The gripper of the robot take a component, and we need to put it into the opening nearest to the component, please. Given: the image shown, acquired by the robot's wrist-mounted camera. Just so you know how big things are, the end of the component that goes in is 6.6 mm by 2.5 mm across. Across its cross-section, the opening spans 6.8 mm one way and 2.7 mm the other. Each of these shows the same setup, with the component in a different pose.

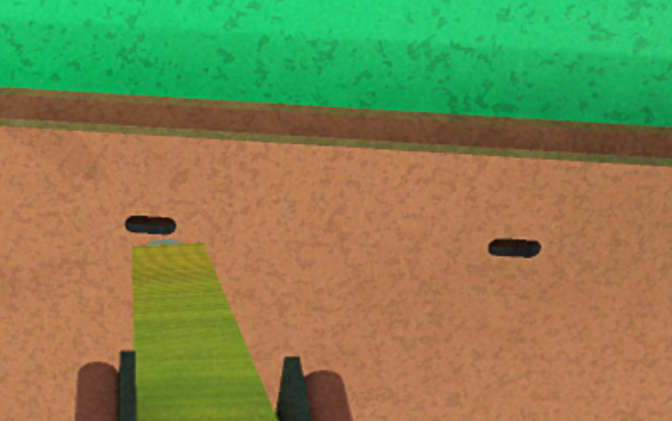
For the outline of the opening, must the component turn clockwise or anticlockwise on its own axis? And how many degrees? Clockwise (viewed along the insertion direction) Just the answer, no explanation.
7 degrees clockwise
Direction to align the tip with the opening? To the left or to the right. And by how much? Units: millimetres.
2 mm left
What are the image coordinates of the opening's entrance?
(150, 225)

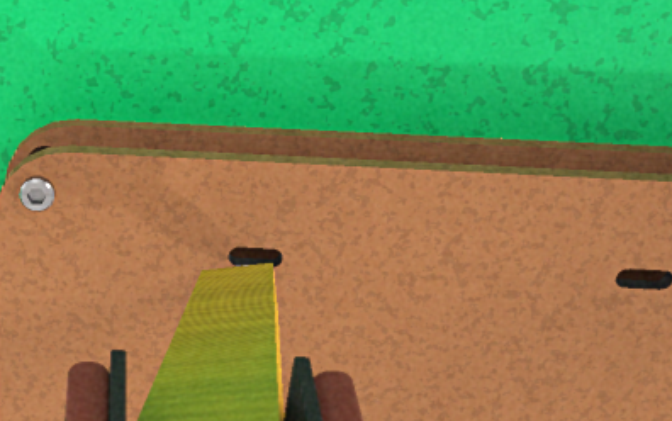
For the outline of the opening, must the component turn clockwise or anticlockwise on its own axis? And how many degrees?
12 degrees clockwise
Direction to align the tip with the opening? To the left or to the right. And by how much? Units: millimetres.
2 mm right
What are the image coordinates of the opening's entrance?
(255, 257)

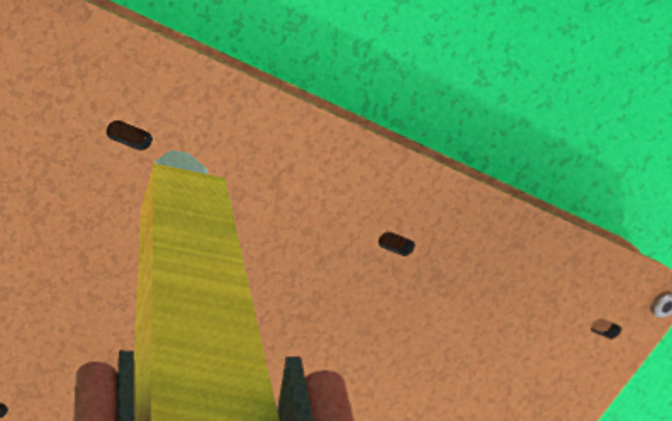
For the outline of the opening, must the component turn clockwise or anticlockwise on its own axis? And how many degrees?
16 degrees clockwise
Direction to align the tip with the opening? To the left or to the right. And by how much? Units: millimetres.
3 mm left
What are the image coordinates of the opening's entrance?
(129, 135)
